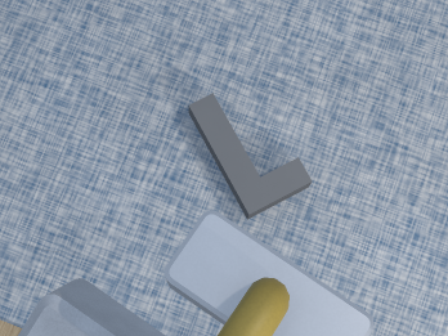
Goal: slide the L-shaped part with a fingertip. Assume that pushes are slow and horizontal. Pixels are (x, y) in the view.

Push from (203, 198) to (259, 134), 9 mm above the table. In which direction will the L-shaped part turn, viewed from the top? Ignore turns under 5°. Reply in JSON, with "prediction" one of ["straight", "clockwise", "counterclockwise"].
{"prediction": "clockwise"}
